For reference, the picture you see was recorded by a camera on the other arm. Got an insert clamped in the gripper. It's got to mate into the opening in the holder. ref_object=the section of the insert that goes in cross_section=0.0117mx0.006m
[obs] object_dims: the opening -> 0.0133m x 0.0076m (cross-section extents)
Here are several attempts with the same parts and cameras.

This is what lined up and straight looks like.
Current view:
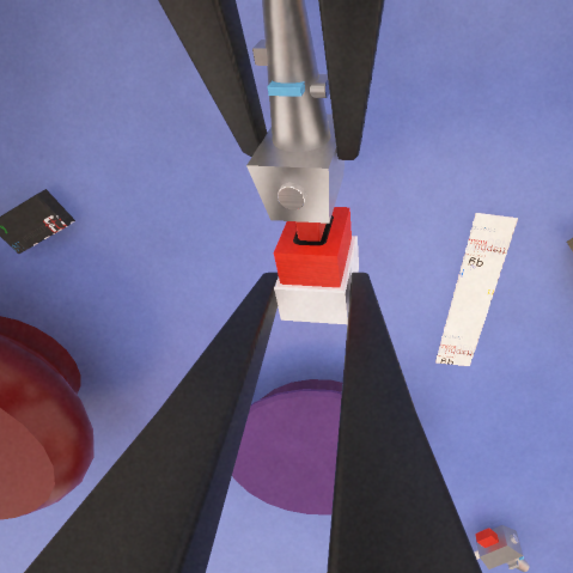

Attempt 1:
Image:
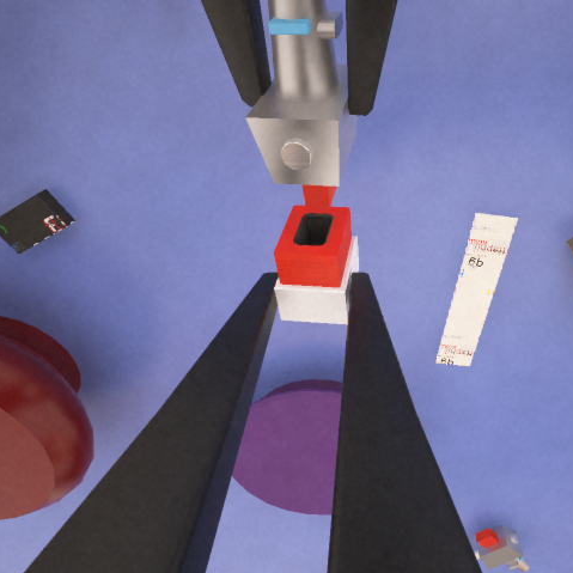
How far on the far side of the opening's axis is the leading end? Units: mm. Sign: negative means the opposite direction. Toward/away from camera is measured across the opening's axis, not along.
-3.8

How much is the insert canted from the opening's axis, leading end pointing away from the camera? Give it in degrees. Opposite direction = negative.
2

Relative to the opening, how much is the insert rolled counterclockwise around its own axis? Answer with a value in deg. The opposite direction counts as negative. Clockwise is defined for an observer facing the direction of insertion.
-1

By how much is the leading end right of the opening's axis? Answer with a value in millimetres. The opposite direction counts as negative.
3.2
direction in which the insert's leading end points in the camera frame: [0.03, 0.69, 0.72]

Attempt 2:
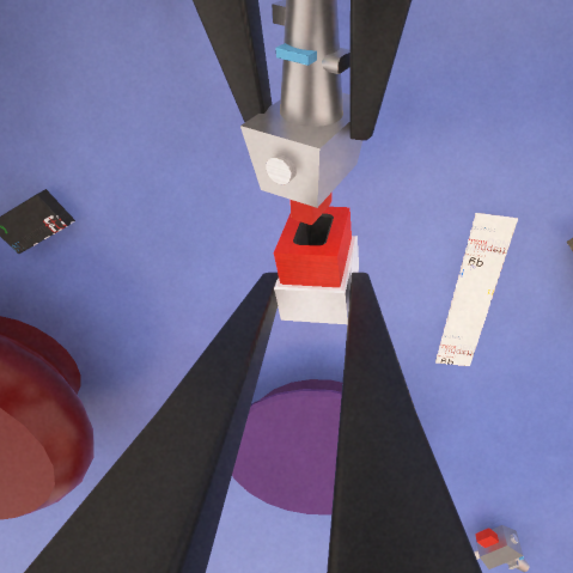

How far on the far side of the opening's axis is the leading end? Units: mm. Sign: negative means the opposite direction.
-2.1

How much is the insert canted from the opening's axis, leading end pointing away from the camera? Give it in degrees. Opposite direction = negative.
2

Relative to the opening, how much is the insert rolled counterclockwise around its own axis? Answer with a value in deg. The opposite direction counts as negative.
-16

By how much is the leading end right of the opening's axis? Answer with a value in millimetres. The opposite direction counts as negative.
0.1
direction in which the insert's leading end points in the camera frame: [-0.10, 0.71, 0.70]

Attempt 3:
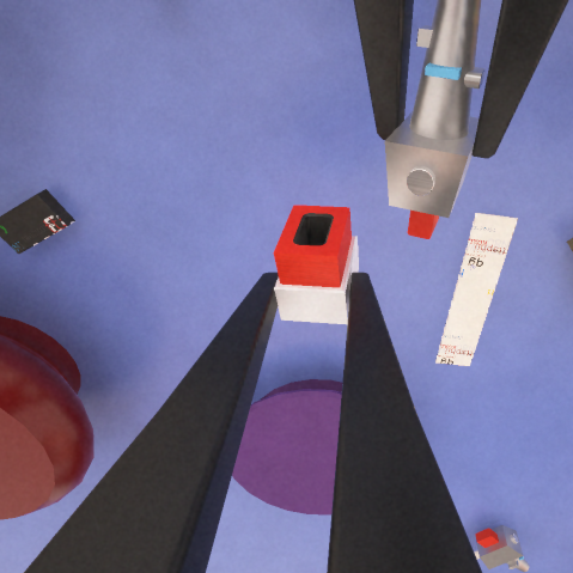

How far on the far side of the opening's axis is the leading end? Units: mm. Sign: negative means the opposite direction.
-3.6

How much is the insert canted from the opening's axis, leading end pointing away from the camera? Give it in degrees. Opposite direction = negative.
-6

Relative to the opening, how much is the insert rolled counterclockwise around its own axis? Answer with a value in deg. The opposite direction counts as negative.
-12

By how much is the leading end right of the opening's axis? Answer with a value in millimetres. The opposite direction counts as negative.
28.9
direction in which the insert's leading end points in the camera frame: [-0.07, 0.79, 0.61]

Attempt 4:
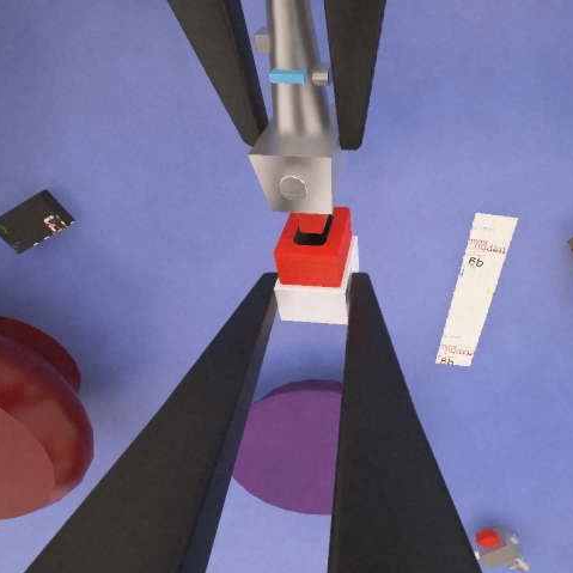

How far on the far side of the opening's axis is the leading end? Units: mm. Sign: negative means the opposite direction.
0.0

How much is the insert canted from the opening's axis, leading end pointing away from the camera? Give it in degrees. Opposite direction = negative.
0

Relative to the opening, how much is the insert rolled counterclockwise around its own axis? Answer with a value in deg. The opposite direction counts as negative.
0

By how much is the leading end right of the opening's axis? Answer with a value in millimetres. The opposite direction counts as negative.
0.8
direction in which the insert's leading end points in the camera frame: [0.01, 0.72, 0.69]

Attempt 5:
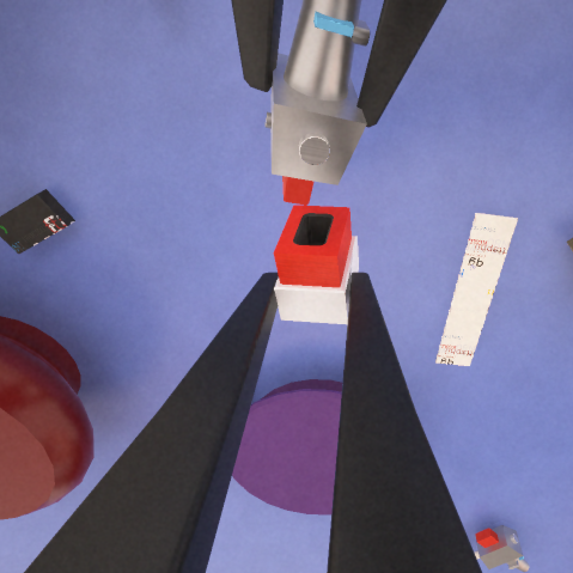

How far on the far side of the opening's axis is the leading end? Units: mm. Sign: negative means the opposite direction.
-3.0

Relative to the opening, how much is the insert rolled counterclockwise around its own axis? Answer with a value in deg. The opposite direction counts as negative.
16

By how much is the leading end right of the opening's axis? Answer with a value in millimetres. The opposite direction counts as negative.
-3.3
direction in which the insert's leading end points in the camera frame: [-0.29, 0.70, 0.65]

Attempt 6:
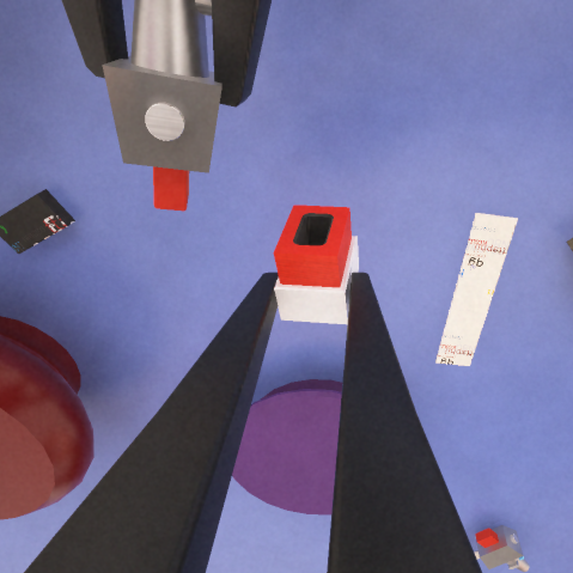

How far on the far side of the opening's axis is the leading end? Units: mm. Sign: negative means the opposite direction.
-7.6

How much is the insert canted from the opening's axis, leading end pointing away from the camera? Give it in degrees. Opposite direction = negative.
-12

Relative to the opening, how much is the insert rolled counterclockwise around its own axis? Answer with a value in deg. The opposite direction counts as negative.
22

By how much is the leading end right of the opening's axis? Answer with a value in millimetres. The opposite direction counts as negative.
-30.0
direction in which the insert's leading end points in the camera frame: [-0.20, 0.87, 0.45]
